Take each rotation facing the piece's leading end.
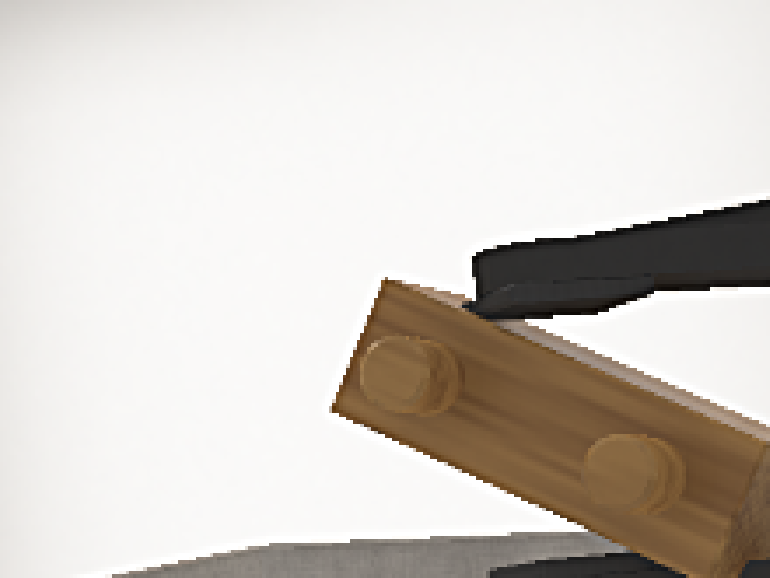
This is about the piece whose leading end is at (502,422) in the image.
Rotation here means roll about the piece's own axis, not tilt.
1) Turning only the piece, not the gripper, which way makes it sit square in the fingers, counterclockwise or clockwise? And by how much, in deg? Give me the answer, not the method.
31 degrees counterclockwise
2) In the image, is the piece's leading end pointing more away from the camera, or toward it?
Toward
